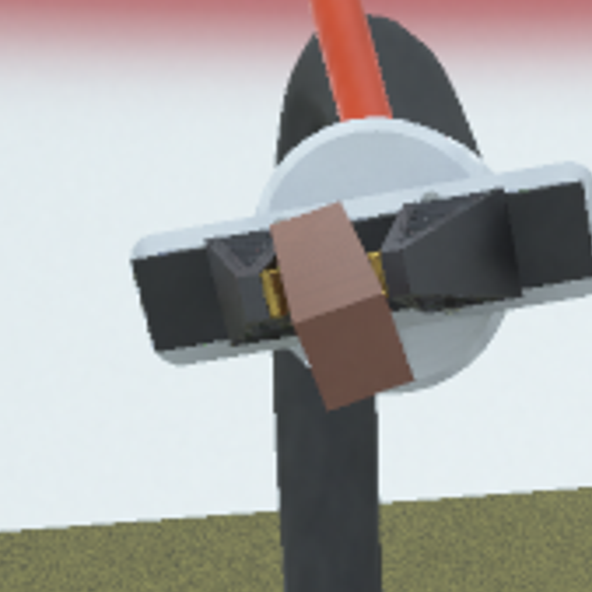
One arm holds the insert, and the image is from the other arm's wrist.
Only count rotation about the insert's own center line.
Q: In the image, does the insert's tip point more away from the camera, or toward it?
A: Toward

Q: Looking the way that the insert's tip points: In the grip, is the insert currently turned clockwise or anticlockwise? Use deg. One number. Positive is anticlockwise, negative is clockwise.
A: -6

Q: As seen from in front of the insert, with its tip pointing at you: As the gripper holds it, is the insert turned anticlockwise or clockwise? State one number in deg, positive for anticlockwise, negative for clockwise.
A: 6
